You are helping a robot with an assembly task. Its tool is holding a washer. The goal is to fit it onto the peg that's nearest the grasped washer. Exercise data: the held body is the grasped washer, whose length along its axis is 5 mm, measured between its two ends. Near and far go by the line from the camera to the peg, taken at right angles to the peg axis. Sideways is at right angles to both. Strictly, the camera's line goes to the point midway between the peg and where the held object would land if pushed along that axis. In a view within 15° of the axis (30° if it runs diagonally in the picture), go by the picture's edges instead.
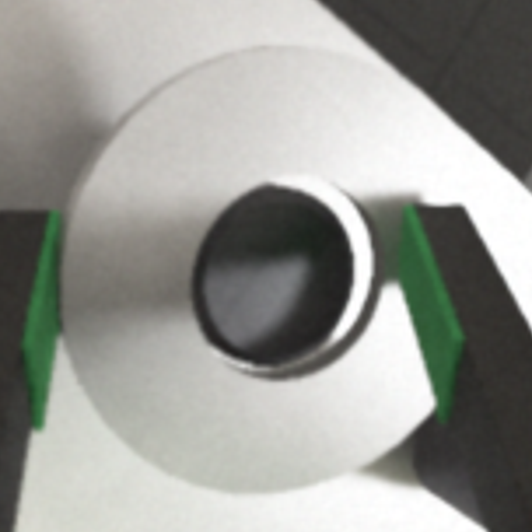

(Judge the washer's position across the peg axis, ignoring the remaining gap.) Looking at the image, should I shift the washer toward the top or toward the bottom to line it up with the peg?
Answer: Shift it toward the bottom of the image.
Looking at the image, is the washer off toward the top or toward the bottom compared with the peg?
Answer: It's off toward the top of the image.
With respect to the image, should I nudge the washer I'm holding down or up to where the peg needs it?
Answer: down
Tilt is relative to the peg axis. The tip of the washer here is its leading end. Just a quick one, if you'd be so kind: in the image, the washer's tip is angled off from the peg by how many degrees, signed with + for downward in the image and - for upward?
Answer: -3°
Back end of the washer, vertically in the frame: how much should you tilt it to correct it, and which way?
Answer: 3°, up
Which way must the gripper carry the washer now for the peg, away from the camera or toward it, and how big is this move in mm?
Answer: Away from the camera, 2 mm.
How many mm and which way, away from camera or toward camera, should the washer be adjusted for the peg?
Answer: 2 mm away from the camera.
